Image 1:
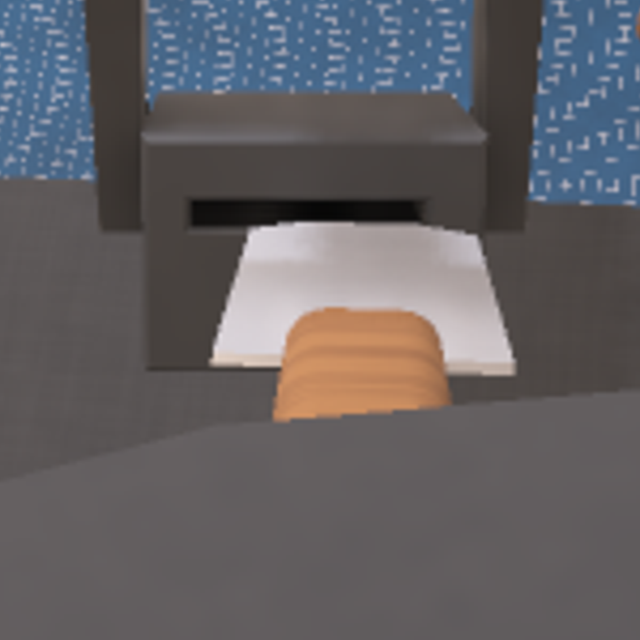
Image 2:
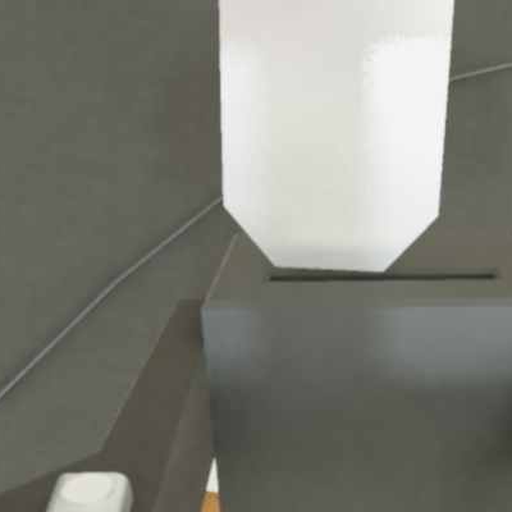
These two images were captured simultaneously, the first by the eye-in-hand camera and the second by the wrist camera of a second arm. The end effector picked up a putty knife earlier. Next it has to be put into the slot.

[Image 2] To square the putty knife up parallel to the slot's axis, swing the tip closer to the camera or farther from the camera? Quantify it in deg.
0 degrees

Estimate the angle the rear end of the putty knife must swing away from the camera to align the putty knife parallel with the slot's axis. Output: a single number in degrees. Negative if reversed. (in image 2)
0

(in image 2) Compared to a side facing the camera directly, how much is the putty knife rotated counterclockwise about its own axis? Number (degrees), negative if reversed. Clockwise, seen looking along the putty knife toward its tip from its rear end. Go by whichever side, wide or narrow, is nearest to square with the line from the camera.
-3

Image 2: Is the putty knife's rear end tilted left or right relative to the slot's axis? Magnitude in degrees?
3 degrees right

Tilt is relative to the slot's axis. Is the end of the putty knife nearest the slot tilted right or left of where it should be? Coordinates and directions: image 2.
left

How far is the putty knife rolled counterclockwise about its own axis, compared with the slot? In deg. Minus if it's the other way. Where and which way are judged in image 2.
-1

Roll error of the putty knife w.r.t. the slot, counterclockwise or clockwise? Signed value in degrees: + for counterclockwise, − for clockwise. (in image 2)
-1

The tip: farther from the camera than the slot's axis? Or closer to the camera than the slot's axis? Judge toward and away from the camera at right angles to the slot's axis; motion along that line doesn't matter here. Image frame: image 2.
farther
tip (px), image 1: (363,225)
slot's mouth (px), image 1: (307,215)
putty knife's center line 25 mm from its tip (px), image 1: (363,263)
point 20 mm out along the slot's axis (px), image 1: (312,243)
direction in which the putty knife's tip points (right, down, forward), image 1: [0.06, -0.29, 0.96]
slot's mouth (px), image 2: (382,274)
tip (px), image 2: (329,268)
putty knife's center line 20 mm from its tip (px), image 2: (333,114)
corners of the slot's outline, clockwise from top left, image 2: (270,271), (493,268), (496,277), (267,280)
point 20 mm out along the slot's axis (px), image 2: (380,120)
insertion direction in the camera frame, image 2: [0.01, 0.91, 0.42]
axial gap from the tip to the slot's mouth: 0.5 mm
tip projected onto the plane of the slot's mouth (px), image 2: (329,272)
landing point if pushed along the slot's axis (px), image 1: (363,224)
